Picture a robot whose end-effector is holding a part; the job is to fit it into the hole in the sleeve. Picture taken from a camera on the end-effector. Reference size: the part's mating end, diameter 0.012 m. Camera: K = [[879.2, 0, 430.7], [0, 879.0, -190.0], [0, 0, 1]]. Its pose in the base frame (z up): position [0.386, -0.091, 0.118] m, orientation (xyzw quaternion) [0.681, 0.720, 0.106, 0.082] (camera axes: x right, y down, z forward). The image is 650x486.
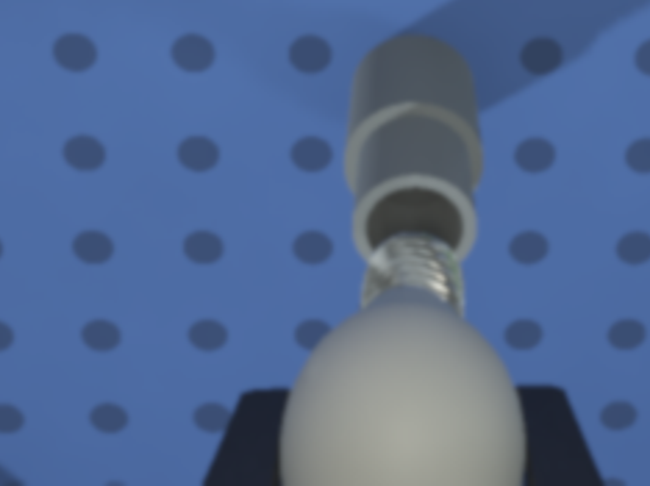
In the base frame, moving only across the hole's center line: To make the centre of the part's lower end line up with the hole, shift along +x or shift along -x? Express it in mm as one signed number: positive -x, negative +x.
-2

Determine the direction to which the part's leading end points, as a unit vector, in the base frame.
[0.23, 0.06, -0.97]

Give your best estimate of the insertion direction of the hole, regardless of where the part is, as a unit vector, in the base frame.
[0.00, 0.00, -1.00]

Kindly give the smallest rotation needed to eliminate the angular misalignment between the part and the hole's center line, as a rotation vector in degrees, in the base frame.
[-3, 13, 0]

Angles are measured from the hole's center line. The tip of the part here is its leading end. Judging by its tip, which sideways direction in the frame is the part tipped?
Right

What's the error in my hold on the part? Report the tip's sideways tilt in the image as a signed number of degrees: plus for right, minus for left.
2°

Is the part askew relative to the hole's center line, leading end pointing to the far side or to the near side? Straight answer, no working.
far side

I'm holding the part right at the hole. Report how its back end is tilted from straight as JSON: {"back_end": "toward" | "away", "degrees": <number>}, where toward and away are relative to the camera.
{"back_end": "toward", "degrees": 13}

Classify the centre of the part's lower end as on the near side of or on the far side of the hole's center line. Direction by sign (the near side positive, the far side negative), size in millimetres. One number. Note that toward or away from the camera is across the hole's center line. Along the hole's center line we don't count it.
2

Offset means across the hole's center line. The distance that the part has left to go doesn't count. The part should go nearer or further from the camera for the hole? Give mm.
Further, 2 mm.
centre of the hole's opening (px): (414, 228)
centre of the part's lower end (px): (413, 278)
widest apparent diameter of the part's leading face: 96 px
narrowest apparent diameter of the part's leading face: 93 px
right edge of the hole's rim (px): (463, 227)
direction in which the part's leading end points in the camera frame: [0.02, -0.04, 1.00]
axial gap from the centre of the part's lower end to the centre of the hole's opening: 10 mm
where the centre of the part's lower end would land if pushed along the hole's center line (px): (413, 216)
